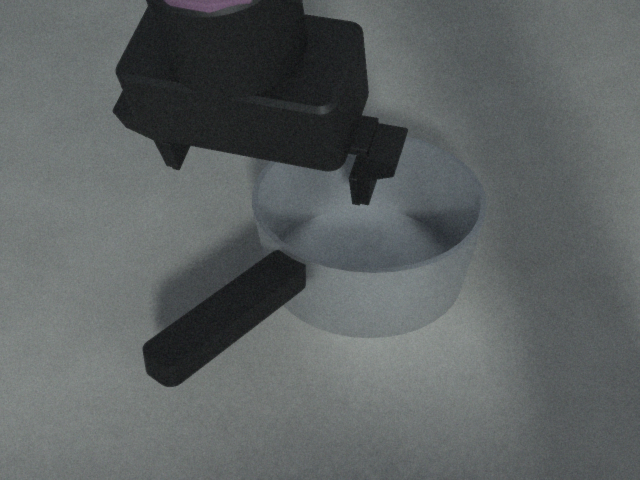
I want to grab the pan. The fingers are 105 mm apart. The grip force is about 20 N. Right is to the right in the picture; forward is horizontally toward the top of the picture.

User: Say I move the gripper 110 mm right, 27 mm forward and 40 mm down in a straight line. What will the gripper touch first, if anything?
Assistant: The pan
